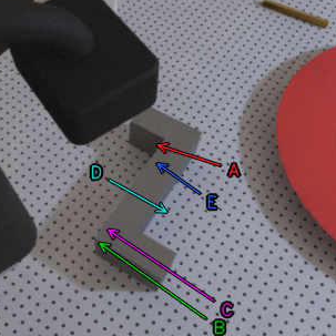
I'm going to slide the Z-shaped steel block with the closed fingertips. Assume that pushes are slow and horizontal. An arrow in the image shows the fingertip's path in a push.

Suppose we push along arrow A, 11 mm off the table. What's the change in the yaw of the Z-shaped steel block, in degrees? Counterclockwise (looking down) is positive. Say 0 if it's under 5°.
26

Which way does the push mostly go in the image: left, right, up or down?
left
